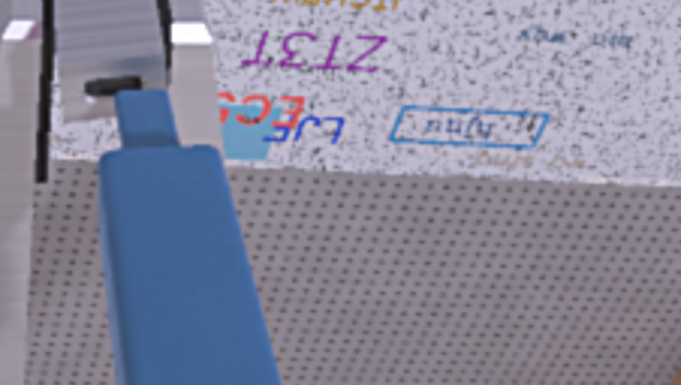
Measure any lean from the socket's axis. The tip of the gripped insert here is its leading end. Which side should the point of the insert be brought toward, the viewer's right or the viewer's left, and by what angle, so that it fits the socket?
The viewer's right, 2°

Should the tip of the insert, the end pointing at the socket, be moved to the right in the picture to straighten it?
Yes

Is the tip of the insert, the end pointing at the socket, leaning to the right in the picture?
No

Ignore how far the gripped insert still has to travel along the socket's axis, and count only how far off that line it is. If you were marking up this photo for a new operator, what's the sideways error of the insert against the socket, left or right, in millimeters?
Right, 2.6 mm
